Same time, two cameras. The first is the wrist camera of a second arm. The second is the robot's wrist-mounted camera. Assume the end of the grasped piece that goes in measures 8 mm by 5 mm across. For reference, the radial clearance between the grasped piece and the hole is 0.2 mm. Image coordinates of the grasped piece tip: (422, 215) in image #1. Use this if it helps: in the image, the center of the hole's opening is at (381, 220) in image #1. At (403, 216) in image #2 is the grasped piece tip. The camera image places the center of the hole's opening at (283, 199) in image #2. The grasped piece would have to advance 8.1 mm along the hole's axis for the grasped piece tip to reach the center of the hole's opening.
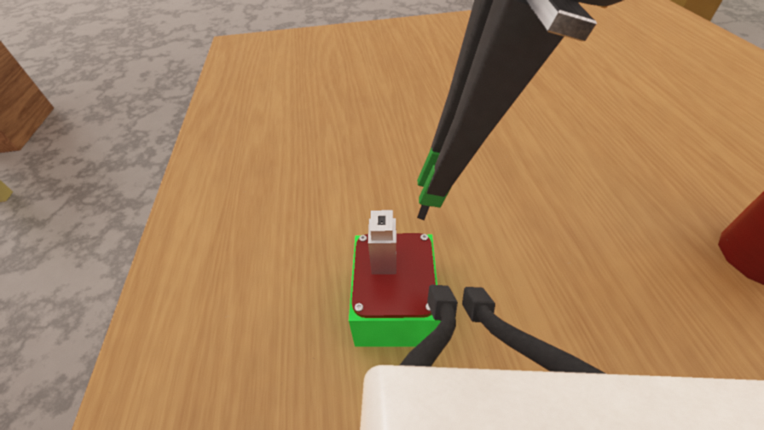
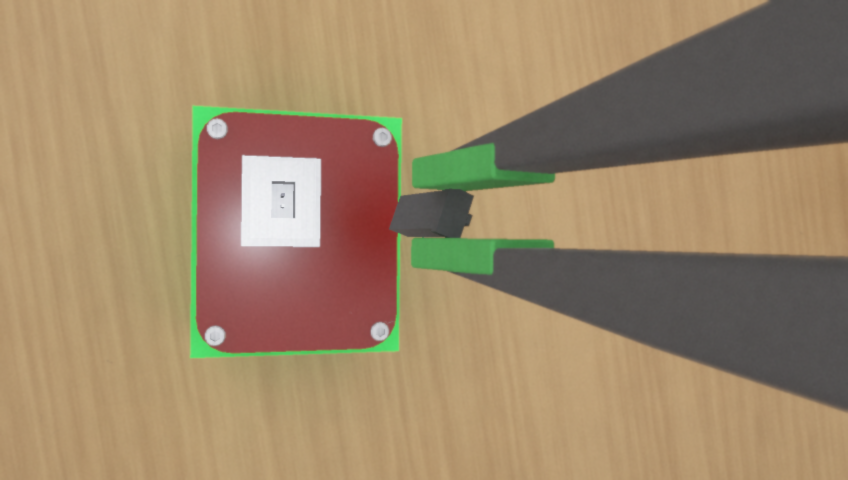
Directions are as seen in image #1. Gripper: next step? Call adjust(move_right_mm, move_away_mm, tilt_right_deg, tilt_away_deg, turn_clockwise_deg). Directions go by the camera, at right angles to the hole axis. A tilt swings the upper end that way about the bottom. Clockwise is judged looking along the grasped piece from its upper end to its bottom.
adjust(-26.1, 2.9, -11, -1, -20)
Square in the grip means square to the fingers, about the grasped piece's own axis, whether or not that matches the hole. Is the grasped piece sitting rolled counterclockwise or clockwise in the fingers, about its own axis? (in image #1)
Clockwise
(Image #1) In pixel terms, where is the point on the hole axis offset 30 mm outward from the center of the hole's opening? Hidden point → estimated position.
(379, 187)
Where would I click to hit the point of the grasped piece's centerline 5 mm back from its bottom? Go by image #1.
(424, 210)
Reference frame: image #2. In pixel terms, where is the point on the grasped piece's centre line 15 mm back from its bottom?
(434, 214)
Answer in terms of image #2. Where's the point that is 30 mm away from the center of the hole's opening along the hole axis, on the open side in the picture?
(290, 191)
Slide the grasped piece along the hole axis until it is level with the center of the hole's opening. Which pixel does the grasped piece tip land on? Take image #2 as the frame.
(396, 217)
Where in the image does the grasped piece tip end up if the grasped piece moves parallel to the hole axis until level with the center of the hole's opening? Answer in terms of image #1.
(421, 223)
